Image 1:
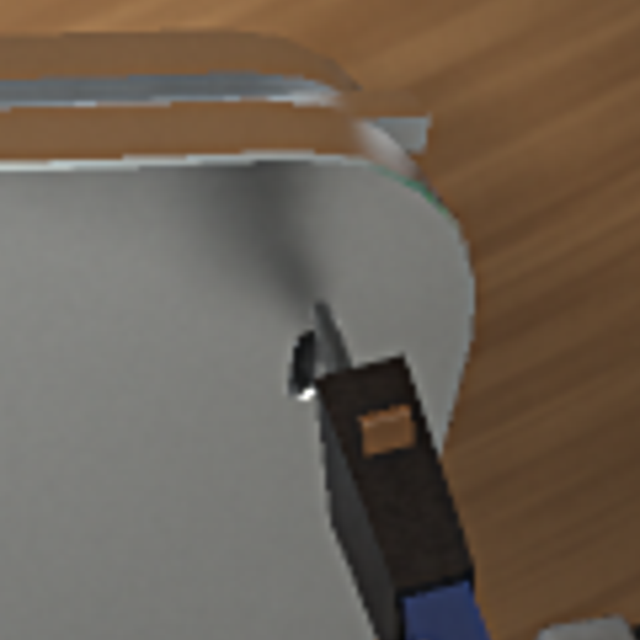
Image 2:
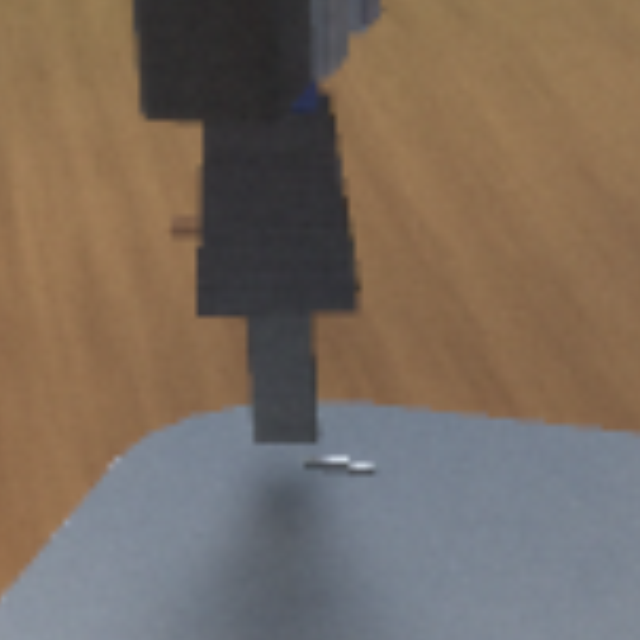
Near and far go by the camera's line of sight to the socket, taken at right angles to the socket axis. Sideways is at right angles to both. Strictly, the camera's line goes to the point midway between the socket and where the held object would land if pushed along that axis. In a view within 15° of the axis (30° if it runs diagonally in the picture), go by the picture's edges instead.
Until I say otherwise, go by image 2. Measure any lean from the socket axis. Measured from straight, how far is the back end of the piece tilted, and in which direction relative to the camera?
3.1°, toward the camera
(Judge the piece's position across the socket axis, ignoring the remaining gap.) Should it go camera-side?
Yes.
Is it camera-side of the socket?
No.
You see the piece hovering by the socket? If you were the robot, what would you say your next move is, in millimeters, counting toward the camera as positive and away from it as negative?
+1 mm
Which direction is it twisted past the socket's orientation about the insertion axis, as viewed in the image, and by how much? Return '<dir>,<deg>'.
counterclockwise,13.3
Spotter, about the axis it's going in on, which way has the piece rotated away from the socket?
Counterclockwise
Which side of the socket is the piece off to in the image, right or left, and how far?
Left, 4 mm
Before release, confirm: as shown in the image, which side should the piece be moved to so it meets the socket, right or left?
Right
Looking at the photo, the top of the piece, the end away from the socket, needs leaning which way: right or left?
right
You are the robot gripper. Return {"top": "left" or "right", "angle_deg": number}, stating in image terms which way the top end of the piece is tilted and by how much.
{"top": "left", "angle_deg": 2.9}
